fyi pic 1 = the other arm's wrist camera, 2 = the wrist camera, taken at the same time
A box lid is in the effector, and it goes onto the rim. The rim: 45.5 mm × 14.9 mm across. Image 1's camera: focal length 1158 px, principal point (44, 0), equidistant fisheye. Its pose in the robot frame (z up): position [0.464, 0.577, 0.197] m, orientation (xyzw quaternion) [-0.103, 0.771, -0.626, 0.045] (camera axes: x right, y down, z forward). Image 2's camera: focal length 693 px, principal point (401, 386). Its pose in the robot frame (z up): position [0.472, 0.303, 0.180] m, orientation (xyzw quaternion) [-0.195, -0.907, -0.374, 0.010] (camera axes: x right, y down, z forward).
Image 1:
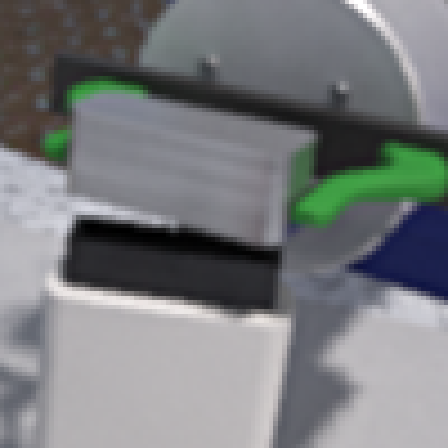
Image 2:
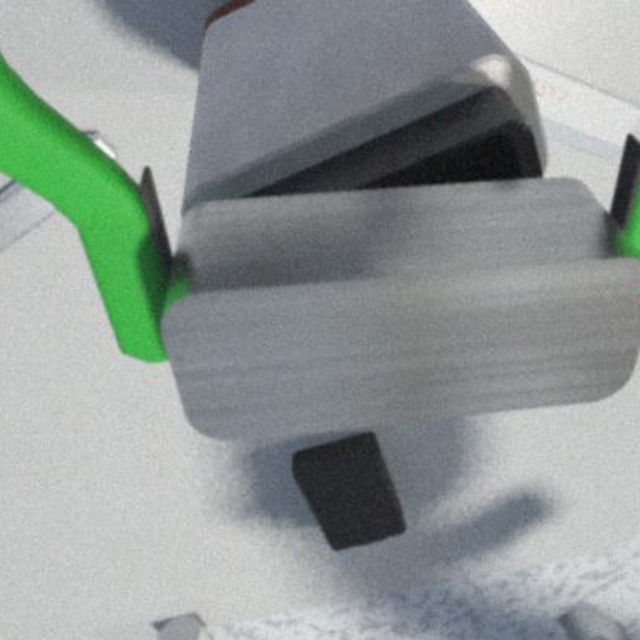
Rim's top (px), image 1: (175, 239)
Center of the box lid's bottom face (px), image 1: (183, 207)
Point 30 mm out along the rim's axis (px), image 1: (189, 104)
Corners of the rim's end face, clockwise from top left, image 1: (77, 212), (283, 238), (281, 266), (63, 238)
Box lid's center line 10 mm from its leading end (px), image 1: (187, 162)
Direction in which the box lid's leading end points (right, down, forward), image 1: [-0.06, 0.98, 0.18]
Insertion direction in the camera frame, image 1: [-0.06, 0.98, 0.21]
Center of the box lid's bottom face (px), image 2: (393, 260)
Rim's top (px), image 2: (379, 233)
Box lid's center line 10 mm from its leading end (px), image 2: (405, 305)
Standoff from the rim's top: 7.5 mm
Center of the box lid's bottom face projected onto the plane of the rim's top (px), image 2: (384, 230)
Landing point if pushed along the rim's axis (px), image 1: (179, 239)
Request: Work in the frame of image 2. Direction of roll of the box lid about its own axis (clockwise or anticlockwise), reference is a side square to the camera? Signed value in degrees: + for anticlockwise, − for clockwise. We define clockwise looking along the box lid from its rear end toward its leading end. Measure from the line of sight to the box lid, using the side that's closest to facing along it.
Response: -12
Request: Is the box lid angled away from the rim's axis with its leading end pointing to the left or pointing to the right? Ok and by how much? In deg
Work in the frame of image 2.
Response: Right, 1 degree
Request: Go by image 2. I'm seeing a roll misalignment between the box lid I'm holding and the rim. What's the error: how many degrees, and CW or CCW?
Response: 21° CW
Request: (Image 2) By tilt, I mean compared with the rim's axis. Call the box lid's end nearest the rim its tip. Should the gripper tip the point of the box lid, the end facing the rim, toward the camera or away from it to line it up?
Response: Toward the camera
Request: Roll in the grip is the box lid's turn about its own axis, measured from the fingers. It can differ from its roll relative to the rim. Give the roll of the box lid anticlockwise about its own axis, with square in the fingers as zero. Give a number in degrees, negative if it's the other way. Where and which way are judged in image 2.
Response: 0
